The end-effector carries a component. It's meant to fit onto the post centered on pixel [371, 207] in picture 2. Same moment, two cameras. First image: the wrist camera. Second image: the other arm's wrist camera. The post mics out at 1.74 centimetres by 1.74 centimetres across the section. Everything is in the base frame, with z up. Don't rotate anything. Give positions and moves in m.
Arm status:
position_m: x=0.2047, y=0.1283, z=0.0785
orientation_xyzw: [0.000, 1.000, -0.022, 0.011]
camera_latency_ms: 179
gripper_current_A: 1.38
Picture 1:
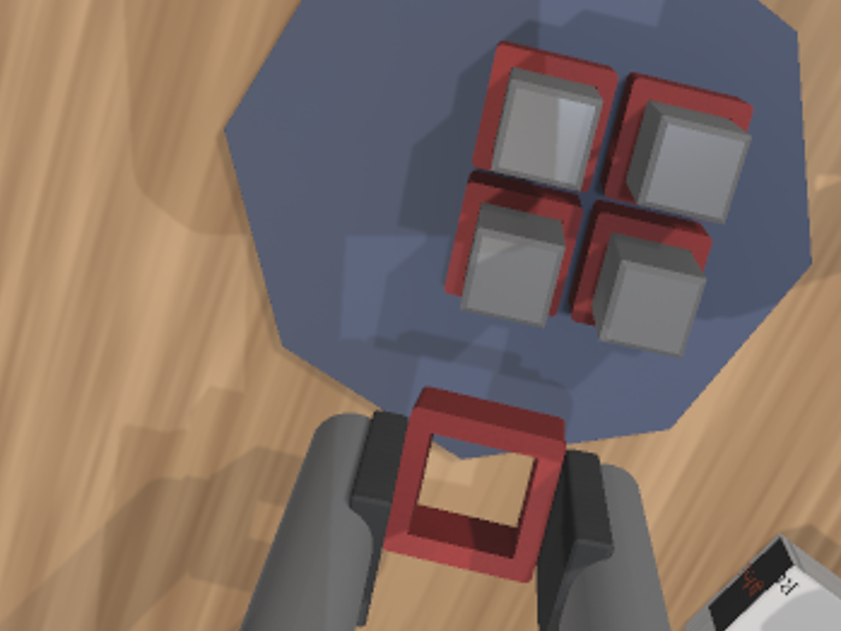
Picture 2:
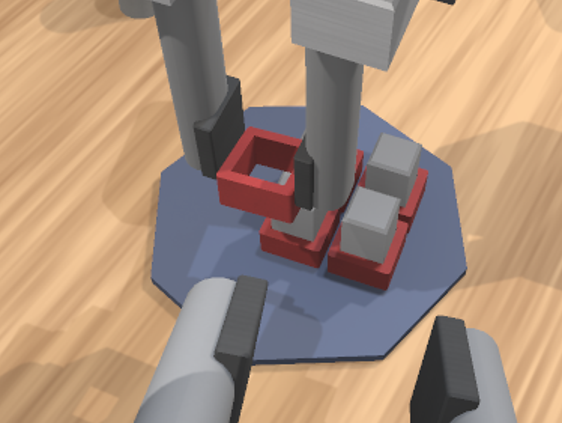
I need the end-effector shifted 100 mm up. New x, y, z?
x=0.2047, y=0.1283, z=0.1785
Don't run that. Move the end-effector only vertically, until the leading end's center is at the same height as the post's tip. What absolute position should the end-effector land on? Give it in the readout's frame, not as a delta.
x=0.2047, y=0.1283, z=0.0480
